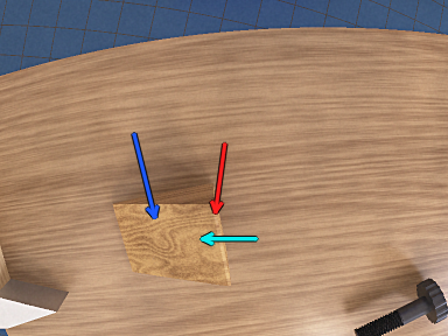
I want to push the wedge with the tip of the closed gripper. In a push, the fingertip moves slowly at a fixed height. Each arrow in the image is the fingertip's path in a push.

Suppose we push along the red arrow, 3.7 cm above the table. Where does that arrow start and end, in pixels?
From (224, 144) to (215, 211)

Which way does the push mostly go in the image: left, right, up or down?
down

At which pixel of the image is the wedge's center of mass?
(184, 234)

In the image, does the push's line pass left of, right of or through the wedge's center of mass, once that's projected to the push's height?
Right of it

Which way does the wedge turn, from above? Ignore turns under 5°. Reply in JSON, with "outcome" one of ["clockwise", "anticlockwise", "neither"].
{"outcome": "clockwise"}
